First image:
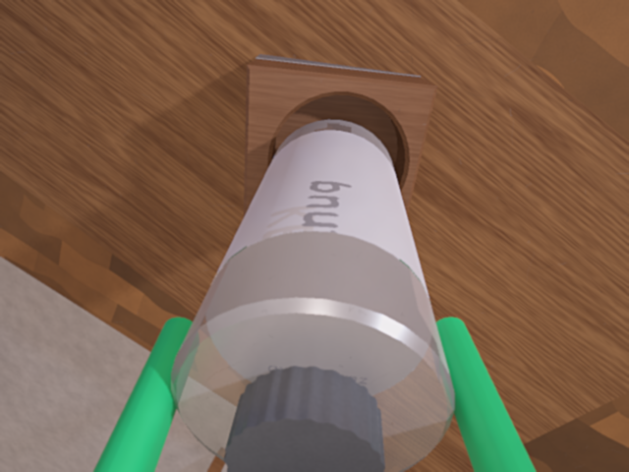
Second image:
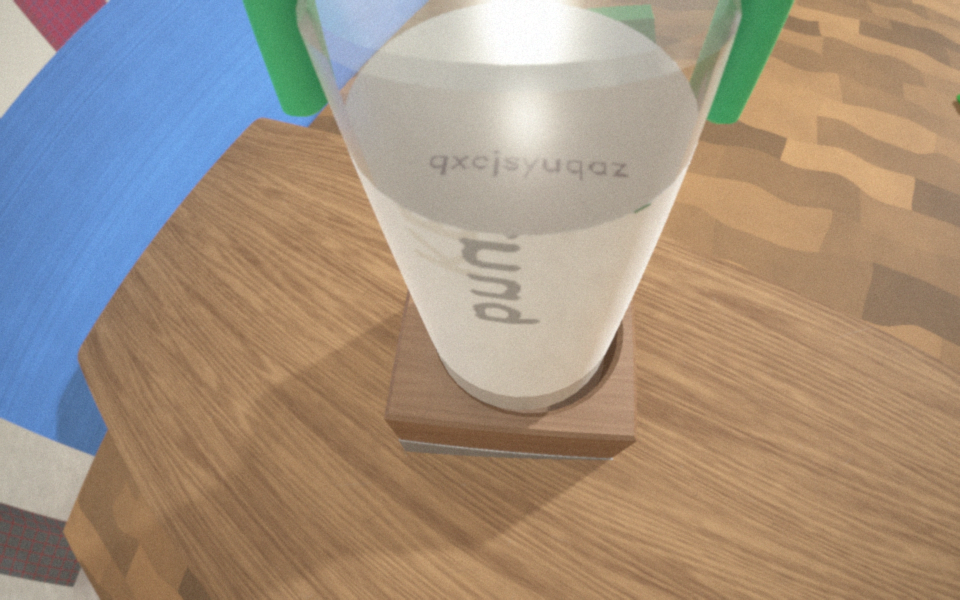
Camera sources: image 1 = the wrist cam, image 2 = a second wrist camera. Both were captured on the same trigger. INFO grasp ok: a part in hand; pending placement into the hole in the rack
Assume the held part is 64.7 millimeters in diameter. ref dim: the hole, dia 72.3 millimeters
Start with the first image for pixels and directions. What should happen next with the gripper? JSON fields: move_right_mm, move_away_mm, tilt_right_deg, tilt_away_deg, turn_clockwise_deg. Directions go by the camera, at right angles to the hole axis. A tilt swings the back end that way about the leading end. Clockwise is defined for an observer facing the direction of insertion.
{"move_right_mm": 4.6, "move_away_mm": -4.7, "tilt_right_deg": 5, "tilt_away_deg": -2, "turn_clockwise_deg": 0}
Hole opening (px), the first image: (338, 166)
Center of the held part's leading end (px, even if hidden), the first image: (331, 180)
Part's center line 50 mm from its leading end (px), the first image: (327, 226)
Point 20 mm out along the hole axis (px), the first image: (340, 178)
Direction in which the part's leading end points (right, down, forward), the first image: [0.08, -0.50, 0.86]
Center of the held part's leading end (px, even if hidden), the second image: (521, 326)
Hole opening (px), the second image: (529, 322)
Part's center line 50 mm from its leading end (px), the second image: (522, 257)
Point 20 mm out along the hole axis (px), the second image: (534, 298)
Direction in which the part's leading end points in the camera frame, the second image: [0.08, 0.43, 0.90]
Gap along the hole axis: 8.1 mm
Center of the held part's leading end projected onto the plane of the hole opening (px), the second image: (520, 334)
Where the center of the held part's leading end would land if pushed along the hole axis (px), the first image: (331, 175)
